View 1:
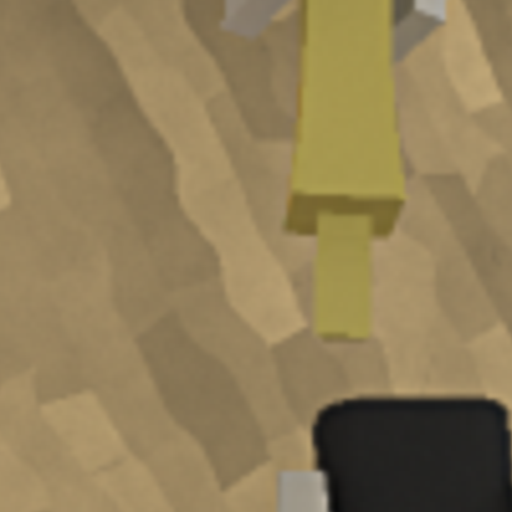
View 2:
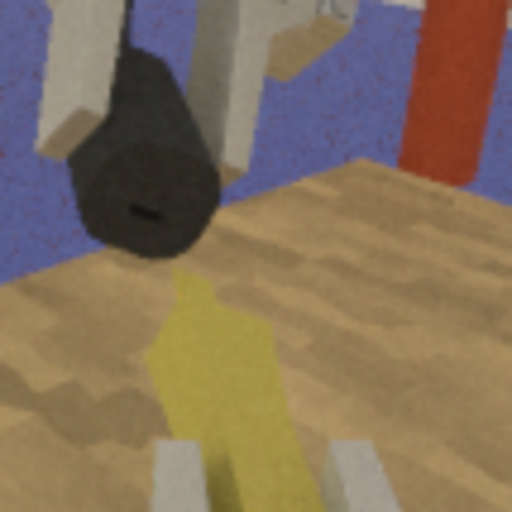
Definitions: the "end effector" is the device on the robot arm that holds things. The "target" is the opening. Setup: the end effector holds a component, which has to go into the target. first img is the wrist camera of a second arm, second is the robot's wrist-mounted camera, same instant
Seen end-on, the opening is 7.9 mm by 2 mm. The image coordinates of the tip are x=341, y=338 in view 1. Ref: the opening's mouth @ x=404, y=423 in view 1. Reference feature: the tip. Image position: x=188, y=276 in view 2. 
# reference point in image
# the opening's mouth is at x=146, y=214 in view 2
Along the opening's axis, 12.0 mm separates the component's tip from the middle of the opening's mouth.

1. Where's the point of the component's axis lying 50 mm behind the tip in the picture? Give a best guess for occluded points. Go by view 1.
x=343, y=14

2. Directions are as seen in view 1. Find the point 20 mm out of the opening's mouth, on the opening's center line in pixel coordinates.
x=394, y=274

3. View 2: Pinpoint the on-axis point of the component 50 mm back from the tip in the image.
x=250, y=494

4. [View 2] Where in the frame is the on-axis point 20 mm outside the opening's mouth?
x=167, y=280

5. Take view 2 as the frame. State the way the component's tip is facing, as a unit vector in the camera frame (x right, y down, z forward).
[-0.07, -0.58, 0.81]

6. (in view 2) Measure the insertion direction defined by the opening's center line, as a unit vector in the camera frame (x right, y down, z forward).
[-0.11, -0.59, 0.80]

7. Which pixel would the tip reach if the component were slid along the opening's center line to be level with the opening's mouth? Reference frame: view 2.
x=175, y=238

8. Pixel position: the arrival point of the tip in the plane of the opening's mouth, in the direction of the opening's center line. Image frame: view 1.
x=345, y=428

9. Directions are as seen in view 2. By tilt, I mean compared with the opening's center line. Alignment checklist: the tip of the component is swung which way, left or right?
right

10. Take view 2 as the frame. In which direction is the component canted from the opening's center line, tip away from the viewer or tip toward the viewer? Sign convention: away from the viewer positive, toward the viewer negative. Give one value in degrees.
2

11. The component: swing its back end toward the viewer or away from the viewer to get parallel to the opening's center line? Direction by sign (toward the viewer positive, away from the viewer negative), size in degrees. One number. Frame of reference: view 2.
-2

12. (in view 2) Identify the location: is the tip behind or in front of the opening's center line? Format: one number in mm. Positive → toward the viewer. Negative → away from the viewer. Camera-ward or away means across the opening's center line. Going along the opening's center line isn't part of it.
-6.6

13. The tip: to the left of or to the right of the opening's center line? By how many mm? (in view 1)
Left, 7.3 mm

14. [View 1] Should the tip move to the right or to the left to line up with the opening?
Right

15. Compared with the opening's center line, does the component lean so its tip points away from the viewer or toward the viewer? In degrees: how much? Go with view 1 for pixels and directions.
Toward, 1°
